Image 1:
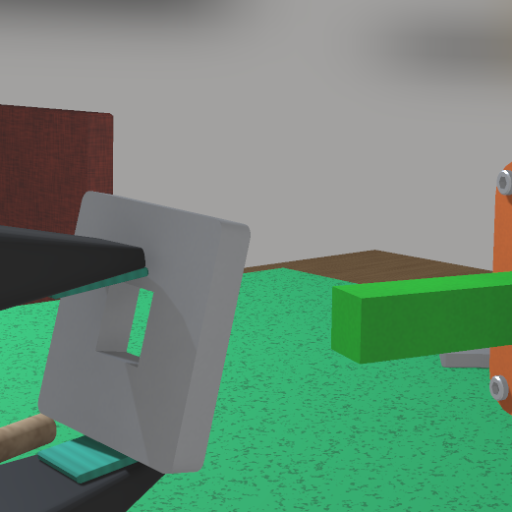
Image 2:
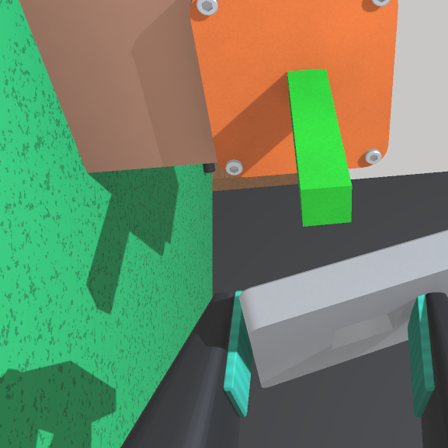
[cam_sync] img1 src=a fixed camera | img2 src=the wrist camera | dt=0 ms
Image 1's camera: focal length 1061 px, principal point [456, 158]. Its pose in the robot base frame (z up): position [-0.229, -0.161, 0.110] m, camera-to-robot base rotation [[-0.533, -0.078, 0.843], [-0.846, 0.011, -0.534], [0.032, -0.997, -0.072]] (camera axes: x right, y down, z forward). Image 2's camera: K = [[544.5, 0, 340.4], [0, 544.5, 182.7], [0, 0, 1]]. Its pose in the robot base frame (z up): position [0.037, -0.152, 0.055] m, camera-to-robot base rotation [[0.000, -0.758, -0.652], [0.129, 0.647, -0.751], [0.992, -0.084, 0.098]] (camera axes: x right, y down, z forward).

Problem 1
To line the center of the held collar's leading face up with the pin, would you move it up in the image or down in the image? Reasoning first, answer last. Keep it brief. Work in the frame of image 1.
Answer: Leading end at [154, 323], pin at [345, 324]
Gap along the axis ≈ 33.5 mm
Pushed straight on, it lands at [328, 307]
Its miss has a component of 18.5 px up in the image
Scale that way ≈ 5.33 px/mm
Offset = 18.5 / 5.33 = 3.5 mm
Answer: Down
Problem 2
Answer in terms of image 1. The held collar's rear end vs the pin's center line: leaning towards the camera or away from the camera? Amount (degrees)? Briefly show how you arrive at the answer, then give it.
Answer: If it were straight, the held collar would be seen about 74° from end-on
It's seen about 54° from end-on
Its rear end leans 74 - 54 = 20° towards the camera, so its leading end points away from the camera
Answer: Towards, 20°
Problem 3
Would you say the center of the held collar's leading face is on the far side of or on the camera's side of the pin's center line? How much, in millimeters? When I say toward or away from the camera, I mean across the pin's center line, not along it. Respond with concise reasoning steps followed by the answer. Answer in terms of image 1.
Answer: Image 1: leading end at [154, 323], pin at [345, 324]
Image 2: leading end at [354, 297], pin at [326, 206]
Let g be the gap along the axis, d the offset away from image 1's camera, and s the offset downward in image 1
s ≈ -3.5 mm
In image 1 it looks 33.2 mm out along the axis: 0.9 g + 0.44 d = 33.2
In image 2 it looks 17.7 mm out along the axis: 0.69 g - 0.72 d + 0.11 s = 17.7
Solving: g = 33.5 mm, d = 7.0 mm
Answer: Far side, 7.0 mm
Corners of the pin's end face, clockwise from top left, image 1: [332, 286], [361, 298], [359, 364], [330, 348]
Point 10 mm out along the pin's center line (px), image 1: [296, 329]
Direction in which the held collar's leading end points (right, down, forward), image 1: [0.61, 0.17, 0.77]
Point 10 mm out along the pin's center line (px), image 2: [331, 236]
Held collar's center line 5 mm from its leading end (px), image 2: [363, 322]
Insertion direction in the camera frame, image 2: [-0.13, -0.65, 0.75]
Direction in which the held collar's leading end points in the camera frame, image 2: [-0.33, -0.82, 0.47]
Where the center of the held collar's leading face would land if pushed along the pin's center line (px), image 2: [333, 182]
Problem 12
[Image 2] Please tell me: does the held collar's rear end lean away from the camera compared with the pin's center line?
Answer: Yes
